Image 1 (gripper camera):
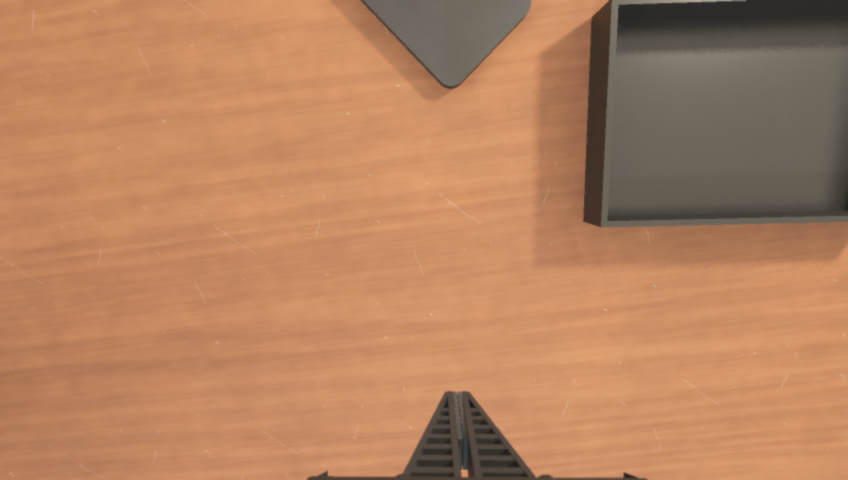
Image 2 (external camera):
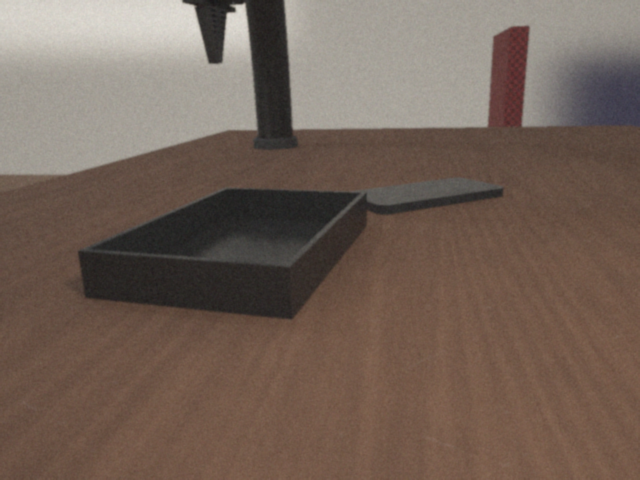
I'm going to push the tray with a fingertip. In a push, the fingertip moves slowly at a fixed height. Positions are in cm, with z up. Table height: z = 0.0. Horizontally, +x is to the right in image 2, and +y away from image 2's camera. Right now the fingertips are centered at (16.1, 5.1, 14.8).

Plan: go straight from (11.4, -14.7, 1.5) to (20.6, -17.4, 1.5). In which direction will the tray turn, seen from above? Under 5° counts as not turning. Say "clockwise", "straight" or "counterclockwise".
straight
